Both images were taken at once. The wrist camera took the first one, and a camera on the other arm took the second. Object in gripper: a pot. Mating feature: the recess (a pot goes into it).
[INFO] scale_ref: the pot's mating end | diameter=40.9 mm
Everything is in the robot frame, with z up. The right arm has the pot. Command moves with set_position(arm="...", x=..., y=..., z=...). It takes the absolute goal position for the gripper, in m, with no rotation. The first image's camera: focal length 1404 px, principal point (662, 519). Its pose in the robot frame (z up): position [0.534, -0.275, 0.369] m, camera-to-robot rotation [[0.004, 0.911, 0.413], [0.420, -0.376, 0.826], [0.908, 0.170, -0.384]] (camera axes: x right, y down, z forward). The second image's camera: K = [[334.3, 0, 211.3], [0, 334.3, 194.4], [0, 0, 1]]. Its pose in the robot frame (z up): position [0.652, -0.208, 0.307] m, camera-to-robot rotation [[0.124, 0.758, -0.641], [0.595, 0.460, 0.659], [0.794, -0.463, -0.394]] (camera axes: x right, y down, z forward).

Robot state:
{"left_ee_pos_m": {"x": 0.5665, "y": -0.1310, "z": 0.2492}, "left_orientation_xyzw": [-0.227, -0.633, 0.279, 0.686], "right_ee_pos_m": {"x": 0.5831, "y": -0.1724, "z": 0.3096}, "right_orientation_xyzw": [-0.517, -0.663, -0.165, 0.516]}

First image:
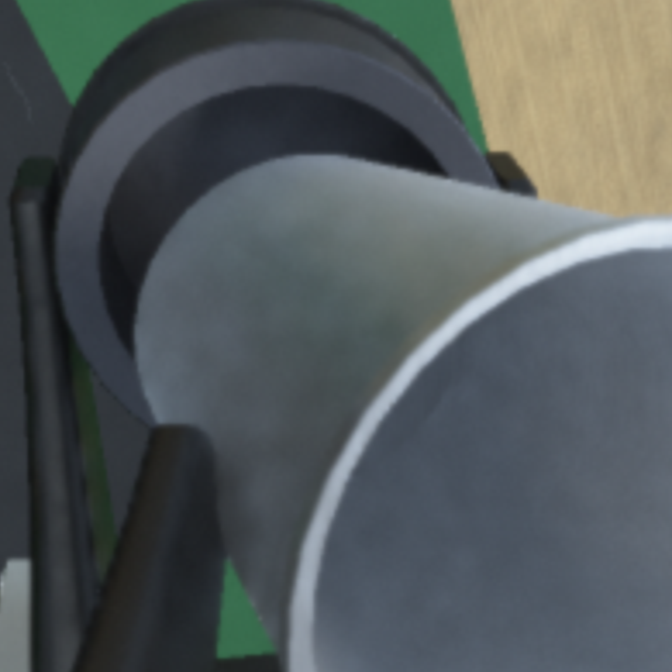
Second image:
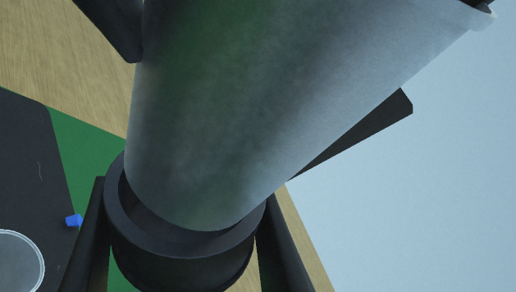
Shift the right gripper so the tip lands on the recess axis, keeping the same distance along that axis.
set_position(arm="right", x=0.5792, y=-0.1733, z=0.3090)
